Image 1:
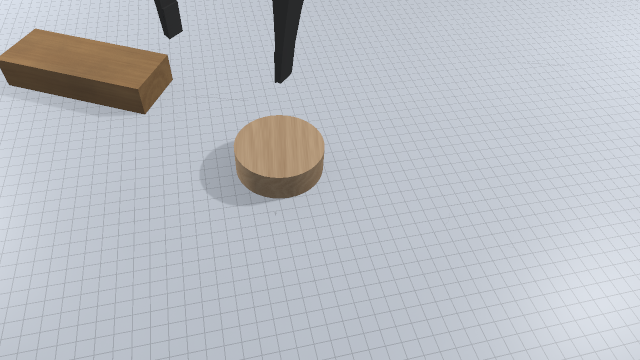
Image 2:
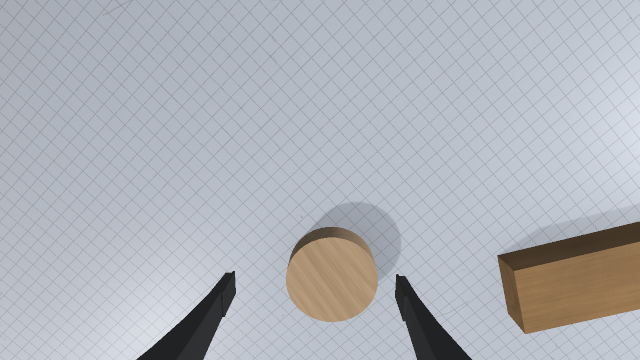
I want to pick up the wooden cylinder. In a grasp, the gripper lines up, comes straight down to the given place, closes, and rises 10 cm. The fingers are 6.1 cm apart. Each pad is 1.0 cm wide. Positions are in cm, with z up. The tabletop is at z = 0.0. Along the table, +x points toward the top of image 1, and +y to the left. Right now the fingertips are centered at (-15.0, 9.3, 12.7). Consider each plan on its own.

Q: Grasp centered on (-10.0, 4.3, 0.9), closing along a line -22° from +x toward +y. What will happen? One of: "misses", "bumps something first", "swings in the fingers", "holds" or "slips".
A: bumps something first

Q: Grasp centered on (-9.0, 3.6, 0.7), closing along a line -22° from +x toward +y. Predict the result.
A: A finger hits the wooden cylinder on the way in.

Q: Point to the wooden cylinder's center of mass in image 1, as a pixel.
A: (279, 155)
